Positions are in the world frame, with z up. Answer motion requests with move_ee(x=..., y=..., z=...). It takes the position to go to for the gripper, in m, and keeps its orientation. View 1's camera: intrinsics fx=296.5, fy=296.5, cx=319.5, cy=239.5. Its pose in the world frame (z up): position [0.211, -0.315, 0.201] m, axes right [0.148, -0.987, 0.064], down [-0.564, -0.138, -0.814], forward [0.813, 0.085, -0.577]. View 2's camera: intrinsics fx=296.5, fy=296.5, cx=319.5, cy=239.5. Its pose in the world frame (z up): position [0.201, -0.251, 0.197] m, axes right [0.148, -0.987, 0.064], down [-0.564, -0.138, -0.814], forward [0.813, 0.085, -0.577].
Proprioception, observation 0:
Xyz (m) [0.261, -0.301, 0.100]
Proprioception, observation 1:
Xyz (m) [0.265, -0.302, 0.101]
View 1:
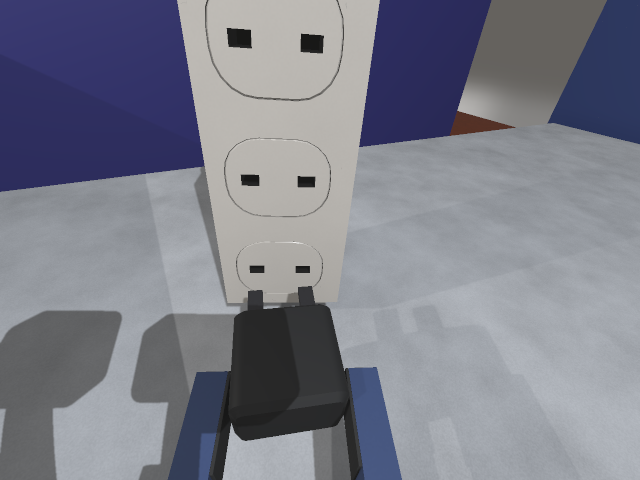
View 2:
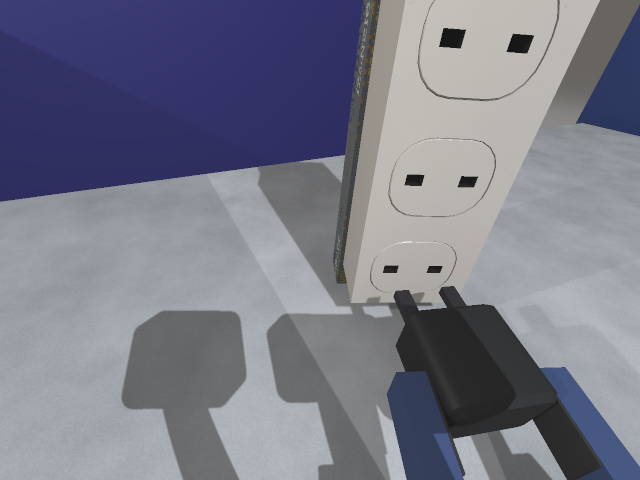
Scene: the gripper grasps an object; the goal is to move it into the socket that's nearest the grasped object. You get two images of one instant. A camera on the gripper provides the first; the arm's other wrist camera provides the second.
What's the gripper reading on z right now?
0.101 m
